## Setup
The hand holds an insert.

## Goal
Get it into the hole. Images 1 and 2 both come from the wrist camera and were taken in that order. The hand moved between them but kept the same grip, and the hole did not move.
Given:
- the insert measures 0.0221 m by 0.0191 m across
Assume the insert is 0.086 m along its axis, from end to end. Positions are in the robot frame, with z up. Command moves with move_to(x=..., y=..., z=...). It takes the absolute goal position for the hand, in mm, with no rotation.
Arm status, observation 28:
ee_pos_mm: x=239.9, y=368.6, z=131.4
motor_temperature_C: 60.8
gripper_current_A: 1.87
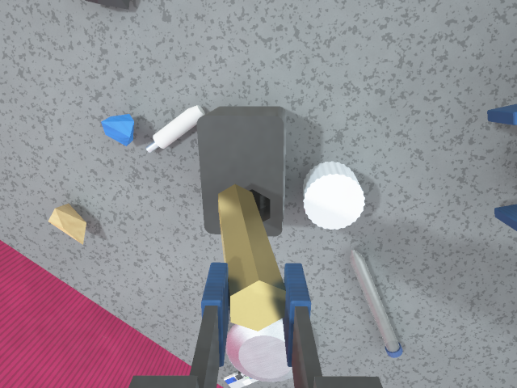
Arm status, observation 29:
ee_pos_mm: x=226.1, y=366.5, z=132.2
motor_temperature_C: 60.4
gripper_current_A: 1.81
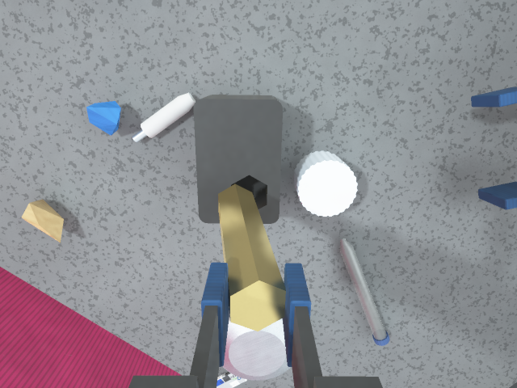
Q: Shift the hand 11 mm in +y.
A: move_to(x=226.1, y=377.5, z=132.2)
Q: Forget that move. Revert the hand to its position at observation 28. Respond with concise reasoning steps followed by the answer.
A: Now at x=226.1, y=366.5, z=132.2
Move by x=13.8, y=2.1, z=-0.8
x: 226.1 + 13.8 = 239.9
y: 366.5 + 2.1 = 368.6
z: 132.2 - 0.8 = 131.4
Answer: move_to(x=239.9, y=368.6, z=131.4)
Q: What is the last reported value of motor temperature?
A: 60.4 C
